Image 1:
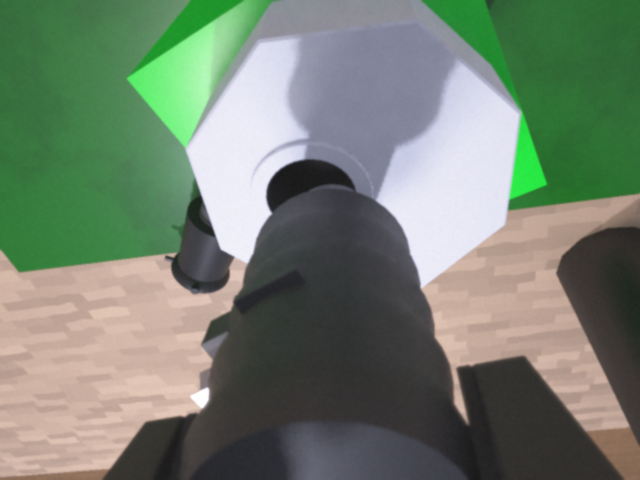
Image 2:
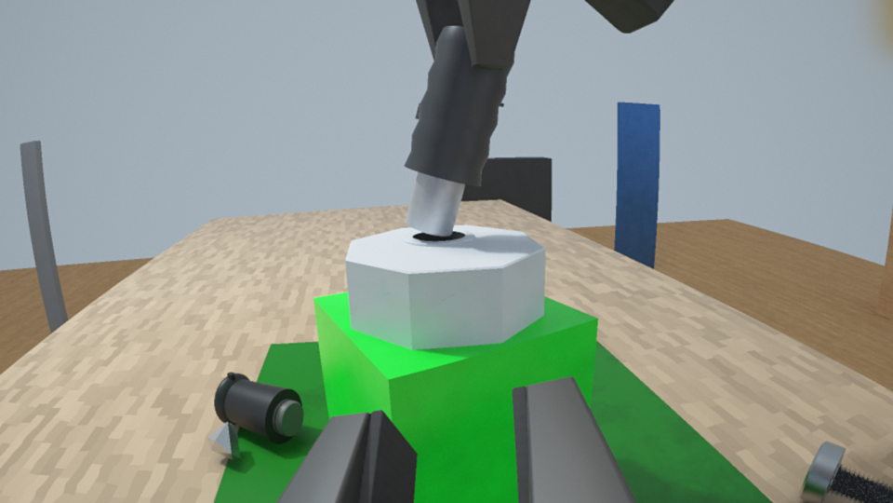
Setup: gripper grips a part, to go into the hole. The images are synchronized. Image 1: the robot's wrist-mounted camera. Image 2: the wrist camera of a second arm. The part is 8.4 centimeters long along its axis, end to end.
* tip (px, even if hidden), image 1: (331,221)
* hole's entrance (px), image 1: (311,198)
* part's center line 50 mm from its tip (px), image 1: (330,336)
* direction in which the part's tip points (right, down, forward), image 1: [0.03, -0.41, 0.91]
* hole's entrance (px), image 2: (438,235)
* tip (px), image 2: (428,228)
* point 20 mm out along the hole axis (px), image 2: (437,190)
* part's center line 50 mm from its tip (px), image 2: (458,115)
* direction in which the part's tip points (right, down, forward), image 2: [-0.25, 0.94, 0.23]
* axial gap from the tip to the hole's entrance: 4 mm
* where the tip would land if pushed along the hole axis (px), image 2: (428,238)
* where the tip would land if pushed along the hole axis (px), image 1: (331,211)
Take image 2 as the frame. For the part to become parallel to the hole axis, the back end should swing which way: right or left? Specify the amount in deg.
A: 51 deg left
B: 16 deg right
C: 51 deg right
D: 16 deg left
D
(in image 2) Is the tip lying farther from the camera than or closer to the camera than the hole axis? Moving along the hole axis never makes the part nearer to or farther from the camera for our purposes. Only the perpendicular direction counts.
closer
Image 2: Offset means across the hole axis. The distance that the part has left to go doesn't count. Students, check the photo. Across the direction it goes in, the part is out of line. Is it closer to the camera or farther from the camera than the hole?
Closer
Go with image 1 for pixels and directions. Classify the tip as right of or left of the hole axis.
right
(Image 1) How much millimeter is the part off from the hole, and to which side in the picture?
5 mm to the right
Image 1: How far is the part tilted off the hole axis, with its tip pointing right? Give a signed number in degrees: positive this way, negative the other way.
1
